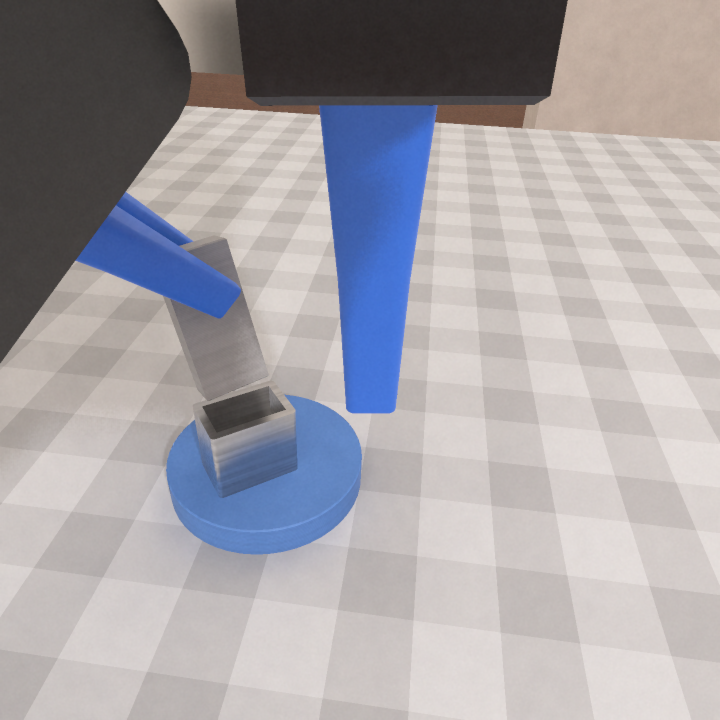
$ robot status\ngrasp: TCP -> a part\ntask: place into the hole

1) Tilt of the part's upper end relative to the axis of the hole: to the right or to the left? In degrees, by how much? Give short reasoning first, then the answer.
Tip at (233, 383)
30 mm back along its center line: (196, 274)
If it were straight, that would be at (221, 281)
The difference has a component of 25.4 px to the left
At about 4.34 px/mm, that's 25.4 / 4.34 = 5.9 mm
Its upper end leans asin(5.9 / 30) = 11° that way, so its tip points to the right
So: Left, 11 degrees
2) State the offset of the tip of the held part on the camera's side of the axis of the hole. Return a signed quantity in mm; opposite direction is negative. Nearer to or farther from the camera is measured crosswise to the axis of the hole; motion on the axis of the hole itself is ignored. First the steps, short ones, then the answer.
Tip at (233, 383), hole at (244, 408)
Gap along the axis ≈ 6.2 mm
Pushed straight in, it lands at (235, 402)
Its miss has a component of 6.9 px further from the camera
Scale that way ≈ 2.37 px/mm
Offset = 6.9 / 2.37 = 2.9 mm
So: -2.9
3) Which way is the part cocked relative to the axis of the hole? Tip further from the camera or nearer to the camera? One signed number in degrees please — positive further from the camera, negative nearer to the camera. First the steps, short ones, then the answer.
If it were straight, the part would be seen about 53° from end-on
It's seen about 68° from end-on
Its upper end leans 68 - 53 = 15° further from the camera, so its tip points nearer to the camera
So: -15
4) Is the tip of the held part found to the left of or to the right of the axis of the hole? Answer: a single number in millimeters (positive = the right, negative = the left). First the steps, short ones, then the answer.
Tip at (233, 383), hole at (244, 408)
Gap along the axis ≈ 6.2 mm
Pushed straight in, it lands at (235, 402)
Its miss has a component of 7.9 px to the left
Scale that way ≈ 3.84 px/mm
Offset = 7.9 / 3.84 = 2.1 mm
So: -2.1
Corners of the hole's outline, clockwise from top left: (201, 406), (268, 385), (286, 409), (216, 432)
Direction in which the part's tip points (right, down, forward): [0.21, 0.90, 0.39]
